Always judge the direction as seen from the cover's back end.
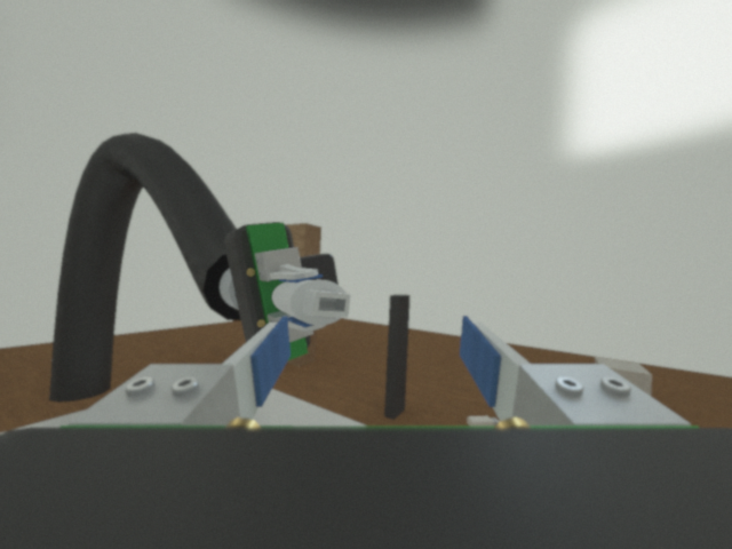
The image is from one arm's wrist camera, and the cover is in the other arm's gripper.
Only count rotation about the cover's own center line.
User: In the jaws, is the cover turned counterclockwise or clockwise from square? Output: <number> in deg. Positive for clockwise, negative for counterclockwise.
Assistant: -18
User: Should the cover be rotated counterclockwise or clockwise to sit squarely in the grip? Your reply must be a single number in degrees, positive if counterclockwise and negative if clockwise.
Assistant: -18
